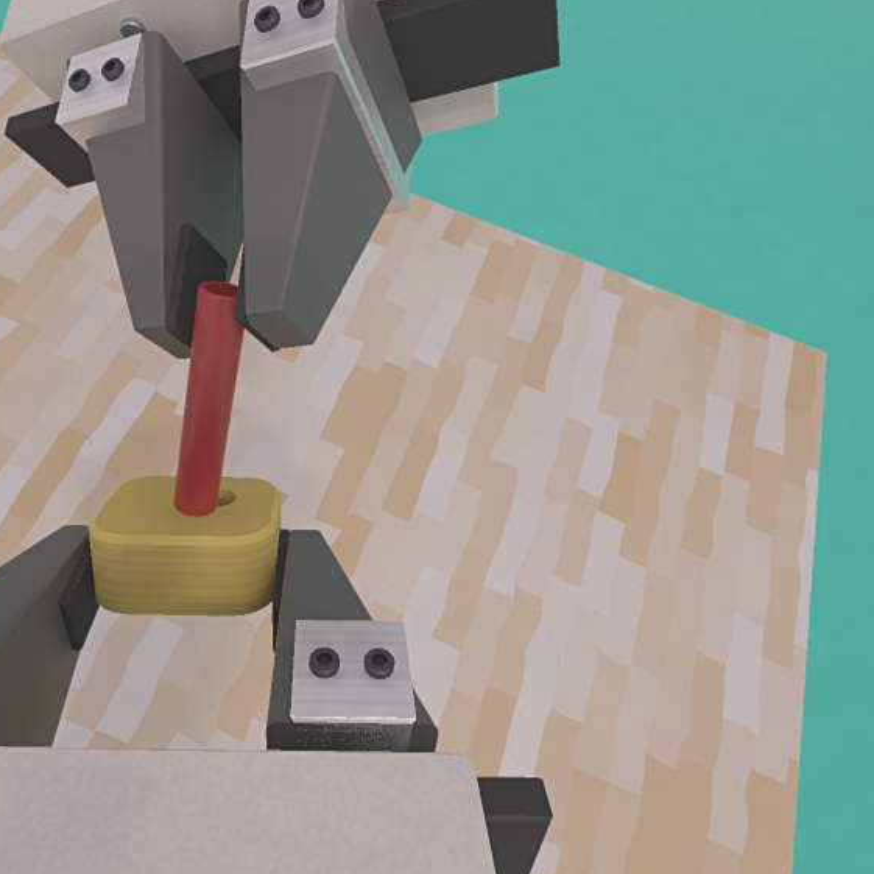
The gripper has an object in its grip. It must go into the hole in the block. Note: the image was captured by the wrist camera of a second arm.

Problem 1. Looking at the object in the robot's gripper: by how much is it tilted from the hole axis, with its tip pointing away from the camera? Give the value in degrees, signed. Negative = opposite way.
11

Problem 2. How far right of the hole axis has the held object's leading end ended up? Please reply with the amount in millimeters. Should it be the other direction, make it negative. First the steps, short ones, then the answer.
Tip at (195, 503), hole at (214, 497)
Gap along the axis ≈ 1.9 mm
Pushed straight in, it lands at (195, 511)
Its miss has a component of 19.4 px left
Scale that way ≈ 4.67 px/mm
Offset = 19.4 / 4.67 = 4.2 mm
Final answer: -4.2

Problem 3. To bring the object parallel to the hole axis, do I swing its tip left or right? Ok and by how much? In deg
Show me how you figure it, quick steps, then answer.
Tip at (195, 503)
30 mm back along its center line: (212, 377)
If it were straight, that would be at (189, 366)
The difference has a component of 22.8 px right
At about 5.24 px/mm, that's 22.8 / 5.24 = 4.4 mm
Its rear end leans asin(4.4 / 30) = 8° that way, so its tip points left
Final answer: 8° right

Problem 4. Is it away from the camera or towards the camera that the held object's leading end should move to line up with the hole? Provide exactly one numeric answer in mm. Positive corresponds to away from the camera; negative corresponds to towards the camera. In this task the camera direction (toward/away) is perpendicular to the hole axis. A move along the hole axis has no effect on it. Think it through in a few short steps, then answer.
Tip at (195, 503), hole at (214, 497)
Gap along the axis ≈ 1.9 mm
Pushed straight in, it lands at (195, 511)
Its miss has a component of 12.0 px towards the camera
Scale that way ≈ 2.07 px/mm
Offset = 12.0 / 2.07 = 5.8 mm
Final answer: 5.8
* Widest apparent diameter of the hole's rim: 43 px
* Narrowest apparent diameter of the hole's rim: 19 px
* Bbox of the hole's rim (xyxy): [192, 488, 236, 507]
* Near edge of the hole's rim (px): (215, 507)
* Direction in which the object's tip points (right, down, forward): [-0.21, 0.88, 0.43]
